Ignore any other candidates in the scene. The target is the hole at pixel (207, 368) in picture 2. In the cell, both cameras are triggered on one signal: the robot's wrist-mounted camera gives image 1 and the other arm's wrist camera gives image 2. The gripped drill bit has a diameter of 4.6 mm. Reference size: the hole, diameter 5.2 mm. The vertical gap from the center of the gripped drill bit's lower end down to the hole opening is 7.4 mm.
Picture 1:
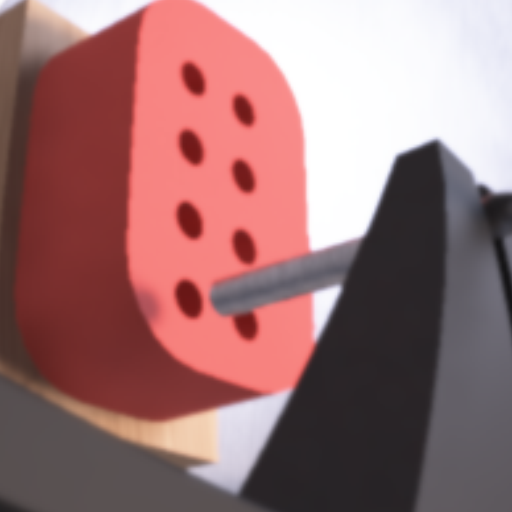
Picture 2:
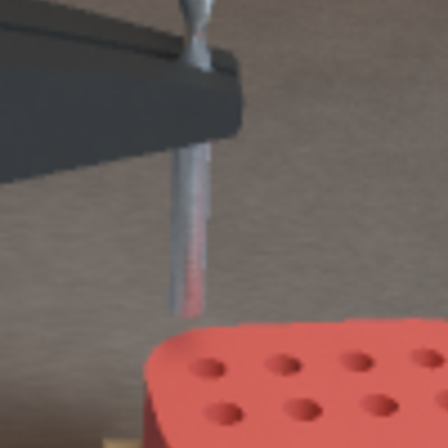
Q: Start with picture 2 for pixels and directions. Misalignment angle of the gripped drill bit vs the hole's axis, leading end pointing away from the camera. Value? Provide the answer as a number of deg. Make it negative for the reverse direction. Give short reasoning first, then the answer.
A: If it were straight, the gripped drill bit would be seen about 60° from end-on
It's seen about 58° from end-on
Its back end leans 60 - 58 = 2° towards the camera, so its leading end points away from the camera
Answer: 2
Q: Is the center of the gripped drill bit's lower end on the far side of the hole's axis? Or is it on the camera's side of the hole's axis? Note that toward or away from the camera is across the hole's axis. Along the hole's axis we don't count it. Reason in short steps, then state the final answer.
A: Picture 2: leading end at (185, 311), hole at (207, 368)
Picture 1: leading end at (218, 299), hole at (189, 298)
Let g be the gap along the axis, d the offset away from picture 2's camera, and s the offset to the right in picture 2
s ≈ -3.4 mm
In picture 2 it looks 7.4 mm out along the axis: 0.84 g + 0.54 d + 0.01 s = 7.4
In picture 1 it looks 3.2 mm out along the axis: 0.77 g - 0.48 d + 0.43 s = 3.2
Solving: g = 7.4 mm, d = 2.2 mm
Answer: Far side
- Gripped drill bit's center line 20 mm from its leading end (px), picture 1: (364, 256)
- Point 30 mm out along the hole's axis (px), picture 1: (395, 228)
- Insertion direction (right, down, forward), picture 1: [-0.85, 0.33, 0.41]
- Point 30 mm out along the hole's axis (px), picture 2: (221, 163)
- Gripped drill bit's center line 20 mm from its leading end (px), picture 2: (190, 175)
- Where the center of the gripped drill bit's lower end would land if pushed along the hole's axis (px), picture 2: (182, 358)
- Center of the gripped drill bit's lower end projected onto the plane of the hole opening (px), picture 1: (172, 314)
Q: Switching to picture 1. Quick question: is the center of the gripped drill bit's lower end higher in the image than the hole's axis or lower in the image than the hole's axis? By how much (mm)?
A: 1.2 mm lower
